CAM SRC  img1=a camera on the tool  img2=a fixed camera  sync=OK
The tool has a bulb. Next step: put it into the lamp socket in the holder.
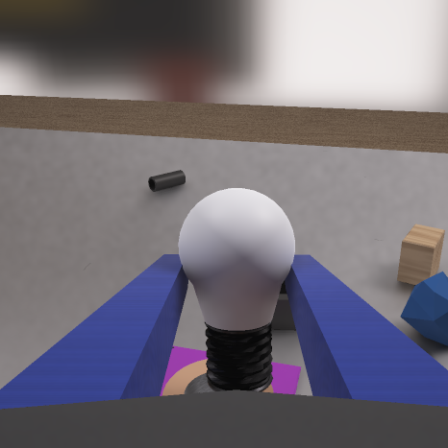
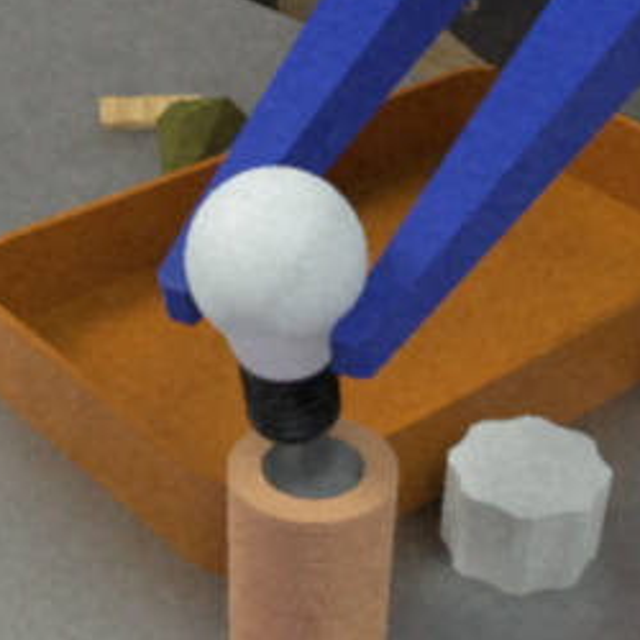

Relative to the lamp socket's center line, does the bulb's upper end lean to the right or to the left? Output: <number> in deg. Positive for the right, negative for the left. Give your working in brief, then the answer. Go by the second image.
Leading end at (294, 410)
30 mm back along its center line: (279, 284)
If it were straight, that would be at (297, 260)
The difference has a component of 17.1 px to the left
At about 6.33 px/mm, that's 17.1 / 6.33 = 2.7 mm
Its upper end leans asin(2.7 / 30) = 5° that way, so its leading end points to the right
Answer: -5

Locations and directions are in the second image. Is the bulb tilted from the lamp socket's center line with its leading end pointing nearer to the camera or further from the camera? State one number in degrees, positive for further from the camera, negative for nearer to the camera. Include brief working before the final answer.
If it were straight, the bulb would be seen about 53° from end-on
It's seen about 42° from end-on
Its upper end leans 53 - 42 = 11° nearer to the camera, so its leading end points further from the camera
Answer: 11

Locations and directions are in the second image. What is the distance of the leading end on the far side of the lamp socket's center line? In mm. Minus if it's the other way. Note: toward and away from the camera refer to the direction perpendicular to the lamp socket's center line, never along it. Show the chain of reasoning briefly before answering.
The second image: leading end at (294, 410), lamp socket at (313, 466)
The first image: leading end at (239, 380), lamp socket at (218, 393)
Let g be the gap along the axis, d the offset away from the second image's camera, and s the offset to the right in the second image
s ≈ -3.4 mm
In the second image it looks 9.5 mm out along the axis: 0.78 g + 0.63 d + 0.01 s = 9.5
In the first image it looks 2.8 mm out along the axis: 0.74 g - 0.61 d - 0.27 s = 2.8
Solving: g = 7.4 mm, d = 5.9 mm
Answer: 5.9
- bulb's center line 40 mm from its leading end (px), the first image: (236, 225)
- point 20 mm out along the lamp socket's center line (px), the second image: (315, 371)
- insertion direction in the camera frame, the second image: [-0.04, 0.75, 0.66]
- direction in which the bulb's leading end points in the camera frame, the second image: [0.05, 0.60, 0.80]
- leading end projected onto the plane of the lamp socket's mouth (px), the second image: (293, 444)
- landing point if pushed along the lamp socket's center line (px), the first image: (239, 403)
